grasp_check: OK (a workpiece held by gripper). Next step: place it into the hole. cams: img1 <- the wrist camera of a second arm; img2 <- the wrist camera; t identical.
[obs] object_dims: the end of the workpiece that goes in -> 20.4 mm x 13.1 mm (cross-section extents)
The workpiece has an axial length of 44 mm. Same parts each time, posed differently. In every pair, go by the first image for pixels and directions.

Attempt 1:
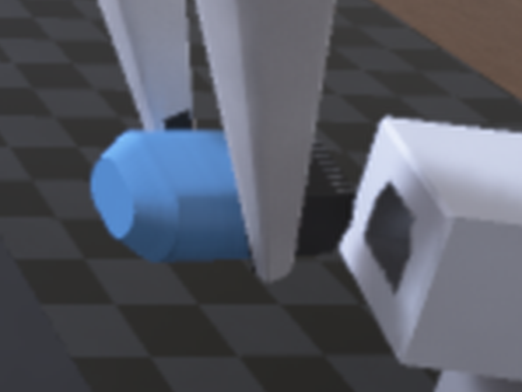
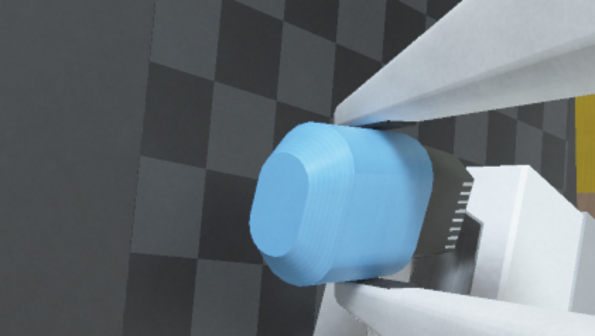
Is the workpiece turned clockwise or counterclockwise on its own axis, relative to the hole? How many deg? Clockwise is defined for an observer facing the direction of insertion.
clockwise, 18 degrees
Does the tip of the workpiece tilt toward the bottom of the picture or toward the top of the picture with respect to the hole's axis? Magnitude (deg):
up, 8 degrees
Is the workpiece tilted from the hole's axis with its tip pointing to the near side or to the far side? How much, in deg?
far side, 20 degrees
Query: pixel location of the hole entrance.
(390,231)
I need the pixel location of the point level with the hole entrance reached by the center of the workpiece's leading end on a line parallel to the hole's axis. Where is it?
(384,198)
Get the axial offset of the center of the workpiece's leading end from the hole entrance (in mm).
11.3 mm

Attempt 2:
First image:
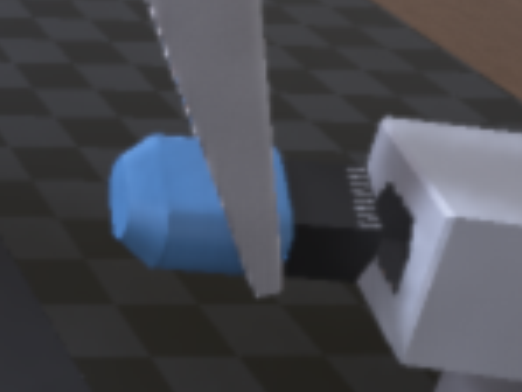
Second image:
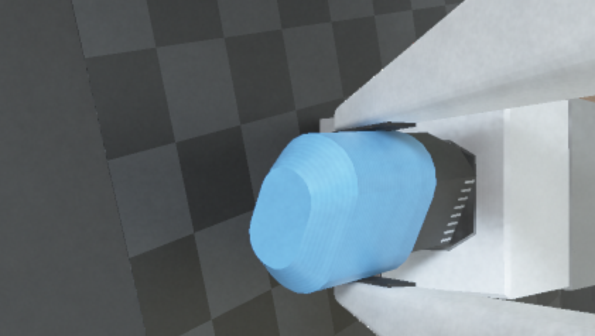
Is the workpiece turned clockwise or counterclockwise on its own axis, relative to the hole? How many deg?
clockwise, 27 degrees
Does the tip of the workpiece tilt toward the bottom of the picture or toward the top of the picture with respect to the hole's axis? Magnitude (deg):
up, 3 degrees
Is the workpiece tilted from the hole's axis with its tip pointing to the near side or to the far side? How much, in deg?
far side, 4 degrees
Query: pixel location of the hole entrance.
(390,231)
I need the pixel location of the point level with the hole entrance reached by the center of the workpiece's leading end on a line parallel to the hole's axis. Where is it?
(392,221)
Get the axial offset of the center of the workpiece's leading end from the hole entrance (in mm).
5.8 mm

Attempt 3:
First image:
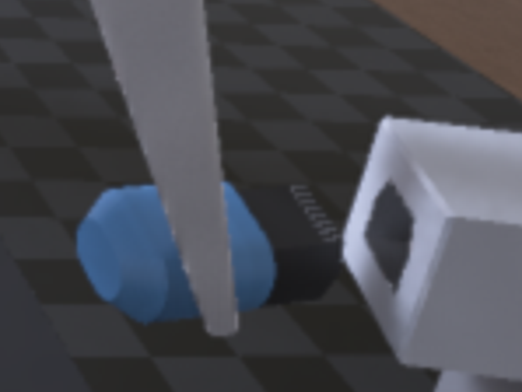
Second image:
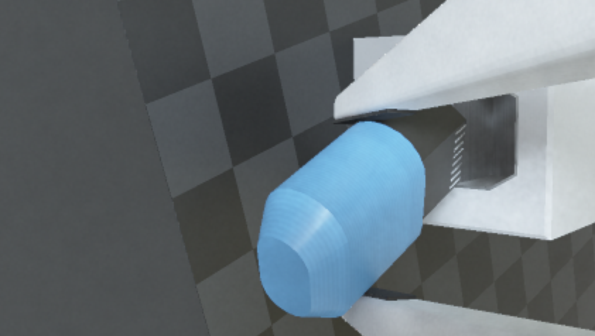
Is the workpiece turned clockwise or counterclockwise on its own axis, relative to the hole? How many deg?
clockwise, 19 degrees
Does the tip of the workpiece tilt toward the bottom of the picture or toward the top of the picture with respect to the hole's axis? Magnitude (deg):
up, 12 degrees
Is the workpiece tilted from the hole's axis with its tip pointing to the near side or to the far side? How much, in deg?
far side, 21 degrees
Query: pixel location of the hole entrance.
(390,231)
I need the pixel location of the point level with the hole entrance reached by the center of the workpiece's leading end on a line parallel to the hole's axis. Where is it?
(384,244)
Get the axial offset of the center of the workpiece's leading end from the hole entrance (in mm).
13.7 mm

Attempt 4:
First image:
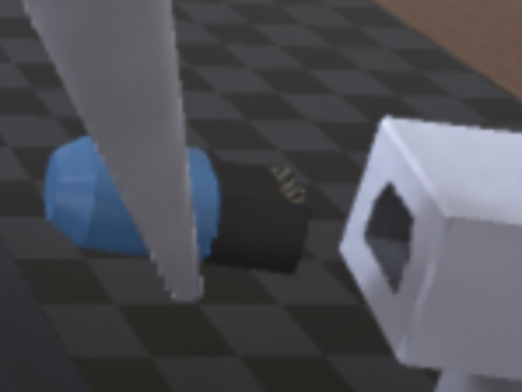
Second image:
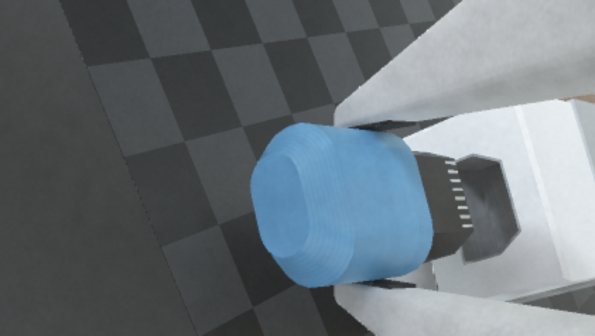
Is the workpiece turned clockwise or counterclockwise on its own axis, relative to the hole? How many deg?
0 degrees
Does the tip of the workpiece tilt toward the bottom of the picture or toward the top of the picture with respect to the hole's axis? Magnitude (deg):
0 degrees
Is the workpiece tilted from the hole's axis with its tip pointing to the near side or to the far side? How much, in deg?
0 degrees
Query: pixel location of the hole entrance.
(390,231)
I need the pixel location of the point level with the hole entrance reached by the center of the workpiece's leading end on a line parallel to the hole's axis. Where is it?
(390,230)
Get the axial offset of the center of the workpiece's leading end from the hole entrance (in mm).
17.6 mm

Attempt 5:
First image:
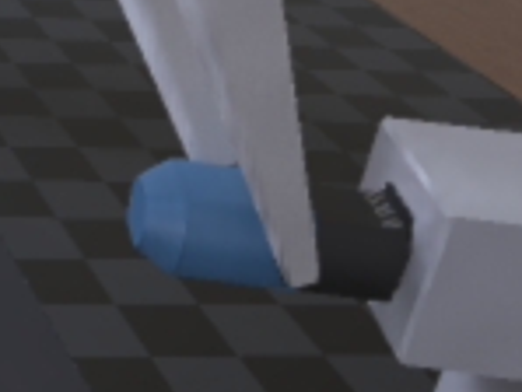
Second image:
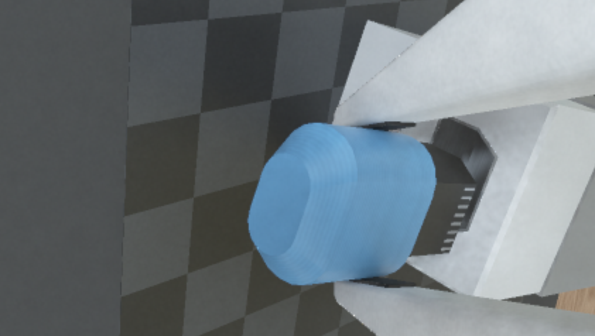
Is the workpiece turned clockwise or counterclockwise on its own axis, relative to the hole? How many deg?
0 degrees
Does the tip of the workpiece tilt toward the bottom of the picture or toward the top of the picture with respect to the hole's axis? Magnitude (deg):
0 degrees
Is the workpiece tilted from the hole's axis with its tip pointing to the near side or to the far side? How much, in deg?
0 degrees
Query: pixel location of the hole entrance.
(390,231)
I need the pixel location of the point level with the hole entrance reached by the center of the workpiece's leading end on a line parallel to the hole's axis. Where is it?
(399,244)
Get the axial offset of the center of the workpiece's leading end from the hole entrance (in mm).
2.3 mm

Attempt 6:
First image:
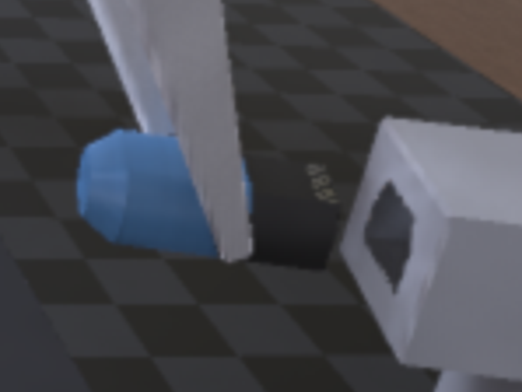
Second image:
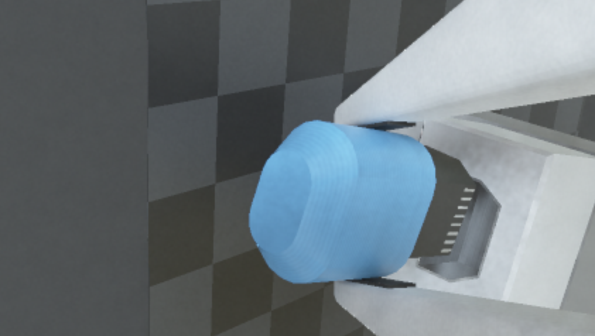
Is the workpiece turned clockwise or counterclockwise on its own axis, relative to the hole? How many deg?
clockwise, 4 degrees
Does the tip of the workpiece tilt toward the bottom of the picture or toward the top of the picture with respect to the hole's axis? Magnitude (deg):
0 degrees
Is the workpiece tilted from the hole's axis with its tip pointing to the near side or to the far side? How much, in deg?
near side, 1 degree
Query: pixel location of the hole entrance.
(390,231)
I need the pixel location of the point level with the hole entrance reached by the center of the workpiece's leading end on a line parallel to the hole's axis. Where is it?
(382,220)
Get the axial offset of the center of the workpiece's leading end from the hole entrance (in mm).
10.8 mm
